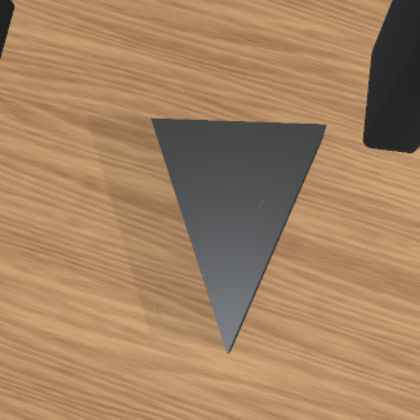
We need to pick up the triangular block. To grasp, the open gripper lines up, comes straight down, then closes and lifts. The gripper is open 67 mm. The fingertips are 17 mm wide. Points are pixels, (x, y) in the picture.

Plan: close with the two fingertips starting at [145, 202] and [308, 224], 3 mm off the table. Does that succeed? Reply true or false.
true
